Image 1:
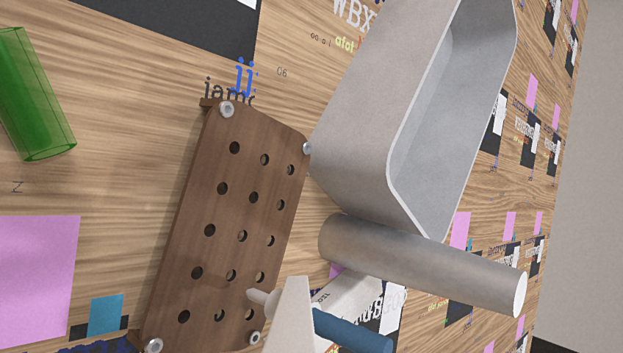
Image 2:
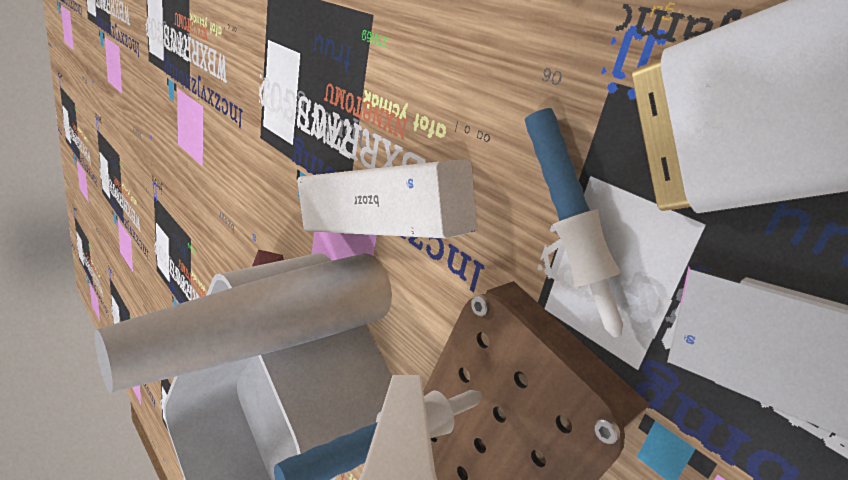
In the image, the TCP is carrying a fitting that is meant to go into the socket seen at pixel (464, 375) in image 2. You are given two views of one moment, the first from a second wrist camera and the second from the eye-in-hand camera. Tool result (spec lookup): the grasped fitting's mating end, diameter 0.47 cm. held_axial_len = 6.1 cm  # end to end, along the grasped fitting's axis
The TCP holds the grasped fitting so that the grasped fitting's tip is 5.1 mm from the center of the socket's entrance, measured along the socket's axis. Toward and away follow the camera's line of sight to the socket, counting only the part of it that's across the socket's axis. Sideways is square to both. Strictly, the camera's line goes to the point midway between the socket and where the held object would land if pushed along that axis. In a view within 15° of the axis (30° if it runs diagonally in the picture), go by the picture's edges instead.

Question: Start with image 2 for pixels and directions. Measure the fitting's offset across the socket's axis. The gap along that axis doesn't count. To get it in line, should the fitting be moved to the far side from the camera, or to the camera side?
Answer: To the far side from the camera, 8.2 mm.
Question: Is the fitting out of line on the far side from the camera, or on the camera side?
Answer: On the camera side, 8.2 mm.
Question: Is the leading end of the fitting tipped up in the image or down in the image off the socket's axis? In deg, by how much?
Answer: 3.7 degrees down
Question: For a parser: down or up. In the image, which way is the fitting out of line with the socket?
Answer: down
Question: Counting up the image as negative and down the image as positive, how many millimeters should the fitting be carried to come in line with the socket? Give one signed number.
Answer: -7.2 mm
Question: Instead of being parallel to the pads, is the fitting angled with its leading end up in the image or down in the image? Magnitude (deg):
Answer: 0.3 degrees down
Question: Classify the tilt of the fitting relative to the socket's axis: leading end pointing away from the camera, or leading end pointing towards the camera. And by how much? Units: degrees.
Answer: 4.0 degrees towards
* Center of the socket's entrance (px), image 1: (260, 277)
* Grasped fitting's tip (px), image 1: (247, 291)
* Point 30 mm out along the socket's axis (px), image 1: (311, 302)
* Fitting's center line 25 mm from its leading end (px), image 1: (295, 312)
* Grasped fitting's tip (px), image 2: (479, 394)
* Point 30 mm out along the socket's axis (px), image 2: (390, 411)
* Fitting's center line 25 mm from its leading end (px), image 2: (411, 424)
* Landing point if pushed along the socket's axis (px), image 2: (490, 388)
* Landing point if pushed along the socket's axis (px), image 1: (239, 287)
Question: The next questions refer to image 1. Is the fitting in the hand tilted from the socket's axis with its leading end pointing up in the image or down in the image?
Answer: Down
